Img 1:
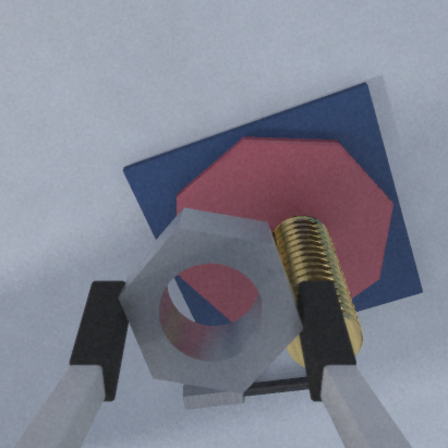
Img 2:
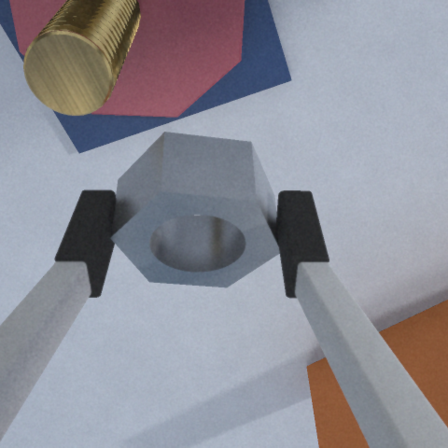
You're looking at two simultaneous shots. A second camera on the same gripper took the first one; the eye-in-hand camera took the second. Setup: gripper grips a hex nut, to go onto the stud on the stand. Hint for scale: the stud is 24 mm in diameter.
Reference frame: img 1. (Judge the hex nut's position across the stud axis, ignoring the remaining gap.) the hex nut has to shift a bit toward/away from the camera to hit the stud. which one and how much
away, 33 mm
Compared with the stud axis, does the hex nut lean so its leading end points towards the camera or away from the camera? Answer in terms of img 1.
Away
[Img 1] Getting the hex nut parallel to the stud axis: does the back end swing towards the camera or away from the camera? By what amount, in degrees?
14.0° away
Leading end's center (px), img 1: [213, 283]
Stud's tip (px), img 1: [325, 343]
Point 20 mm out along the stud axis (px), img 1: [336, 391]
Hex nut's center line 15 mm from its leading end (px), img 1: [211, 304]
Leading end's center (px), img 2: [198, 187]
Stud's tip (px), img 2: [67, 76]
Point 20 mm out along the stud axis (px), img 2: [48, 109]
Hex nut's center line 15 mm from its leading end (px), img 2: [197, 228]
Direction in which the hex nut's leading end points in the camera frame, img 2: [-0.03, -0.79, 0.62]
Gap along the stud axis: 9 mm
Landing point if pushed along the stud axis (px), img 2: [199, 169]
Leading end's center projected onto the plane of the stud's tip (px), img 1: [213, 264]
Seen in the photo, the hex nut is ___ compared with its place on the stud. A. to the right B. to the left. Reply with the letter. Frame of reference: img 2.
A
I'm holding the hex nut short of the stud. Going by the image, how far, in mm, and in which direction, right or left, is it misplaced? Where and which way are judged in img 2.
41 mm, right
